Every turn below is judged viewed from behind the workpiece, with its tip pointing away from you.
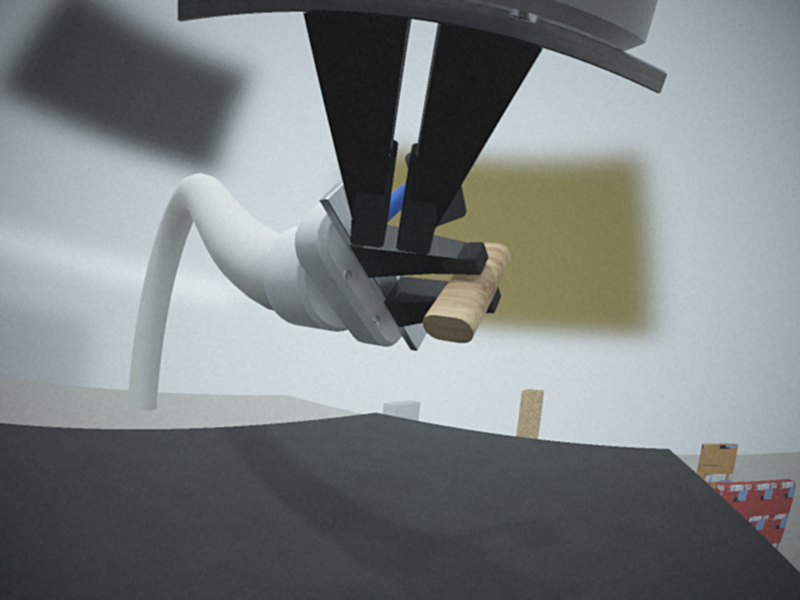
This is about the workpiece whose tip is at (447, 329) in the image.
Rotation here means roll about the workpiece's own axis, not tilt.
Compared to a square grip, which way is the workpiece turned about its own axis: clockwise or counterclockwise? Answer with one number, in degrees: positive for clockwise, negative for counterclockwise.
-7
